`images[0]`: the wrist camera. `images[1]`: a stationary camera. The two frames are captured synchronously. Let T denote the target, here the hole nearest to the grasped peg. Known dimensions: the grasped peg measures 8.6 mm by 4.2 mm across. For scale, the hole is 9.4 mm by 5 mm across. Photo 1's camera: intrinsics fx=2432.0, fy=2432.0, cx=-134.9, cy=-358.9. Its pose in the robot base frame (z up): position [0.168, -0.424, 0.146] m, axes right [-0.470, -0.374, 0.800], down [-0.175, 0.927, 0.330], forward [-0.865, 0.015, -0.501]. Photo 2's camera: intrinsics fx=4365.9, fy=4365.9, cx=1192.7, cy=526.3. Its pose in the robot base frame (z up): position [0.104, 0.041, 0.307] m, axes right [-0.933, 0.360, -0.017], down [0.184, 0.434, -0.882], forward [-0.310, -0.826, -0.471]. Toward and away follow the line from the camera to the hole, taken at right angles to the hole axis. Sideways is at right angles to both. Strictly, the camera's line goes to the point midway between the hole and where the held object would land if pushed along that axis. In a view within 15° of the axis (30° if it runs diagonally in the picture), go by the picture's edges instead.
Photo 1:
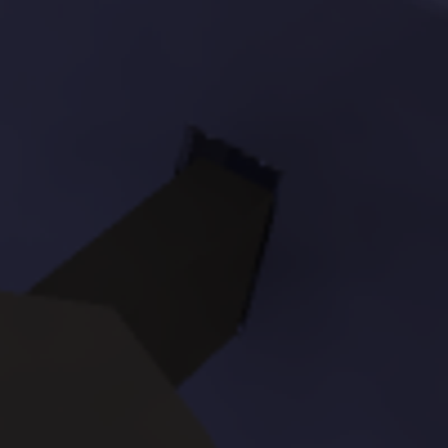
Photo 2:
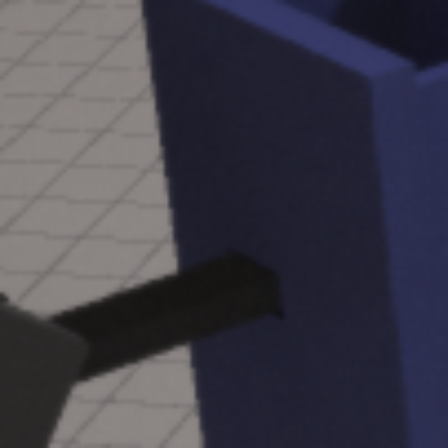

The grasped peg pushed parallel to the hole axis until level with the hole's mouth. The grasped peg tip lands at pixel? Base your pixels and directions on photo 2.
(257, 280)
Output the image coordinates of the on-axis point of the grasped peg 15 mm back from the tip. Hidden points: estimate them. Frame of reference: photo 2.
(136, 323)
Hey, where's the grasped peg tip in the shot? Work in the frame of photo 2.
(256, 281)
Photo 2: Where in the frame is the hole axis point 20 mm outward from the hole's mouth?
(94, 340)
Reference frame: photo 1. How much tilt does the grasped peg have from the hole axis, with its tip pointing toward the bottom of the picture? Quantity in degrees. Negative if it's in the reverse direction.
0
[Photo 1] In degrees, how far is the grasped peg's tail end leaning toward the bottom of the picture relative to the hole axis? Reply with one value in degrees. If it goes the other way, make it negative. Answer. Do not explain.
0
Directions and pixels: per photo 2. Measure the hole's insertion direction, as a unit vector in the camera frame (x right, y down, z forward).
[0.72, -0.34, 0.60]
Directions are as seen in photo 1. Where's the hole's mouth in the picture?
(214, 231)
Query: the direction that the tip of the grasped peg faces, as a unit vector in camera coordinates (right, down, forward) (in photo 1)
[0.58, -0.19, 0.79]
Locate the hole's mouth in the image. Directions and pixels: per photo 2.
(255, 283)
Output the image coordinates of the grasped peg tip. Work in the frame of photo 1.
(218, 245)
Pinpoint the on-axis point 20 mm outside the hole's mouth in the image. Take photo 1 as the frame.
(7, 403)
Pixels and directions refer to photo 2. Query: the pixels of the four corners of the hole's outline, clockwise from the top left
(229, 250), (276, 275), (281, 317), (234, 291)
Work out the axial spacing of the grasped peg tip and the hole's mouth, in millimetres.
0.2 mm
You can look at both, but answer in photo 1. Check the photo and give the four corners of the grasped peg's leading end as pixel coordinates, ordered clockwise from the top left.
(201, 156), (273, 192), (236, 333), (166, 296)
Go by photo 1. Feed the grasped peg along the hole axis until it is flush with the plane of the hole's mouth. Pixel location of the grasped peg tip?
(220, 244)
